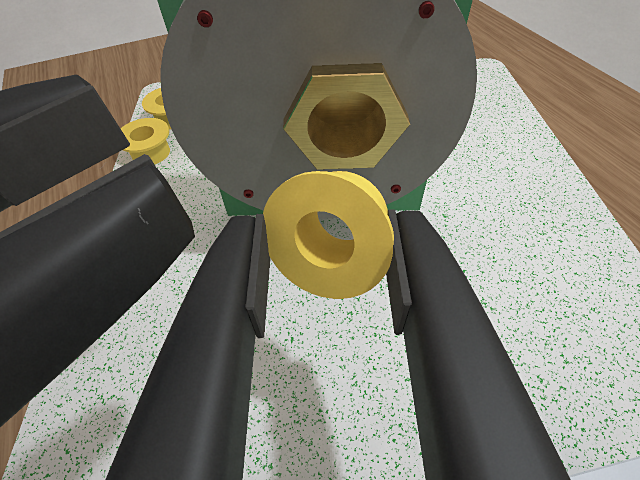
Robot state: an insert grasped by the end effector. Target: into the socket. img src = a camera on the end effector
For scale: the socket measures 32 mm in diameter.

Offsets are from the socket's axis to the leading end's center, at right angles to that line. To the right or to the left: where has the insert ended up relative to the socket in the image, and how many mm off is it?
To the left, 3.6 mm
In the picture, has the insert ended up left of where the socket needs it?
Yes
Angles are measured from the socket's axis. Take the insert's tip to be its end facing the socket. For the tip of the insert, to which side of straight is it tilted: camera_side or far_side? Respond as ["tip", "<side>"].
["tip", "far_side"]
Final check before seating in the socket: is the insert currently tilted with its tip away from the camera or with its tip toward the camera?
It is tilted with its tip 26° away from the camera.
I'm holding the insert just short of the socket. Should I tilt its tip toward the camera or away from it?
Toward the camera.
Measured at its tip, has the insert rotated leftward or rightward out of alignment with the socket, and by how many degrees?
Rightward, 18°
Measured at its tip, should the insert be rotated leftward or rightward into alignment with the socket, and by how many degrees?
Leftward, 18°
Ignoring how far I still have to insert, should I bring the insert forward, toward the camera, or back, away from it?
I should bring it back.
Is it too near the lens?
Yes
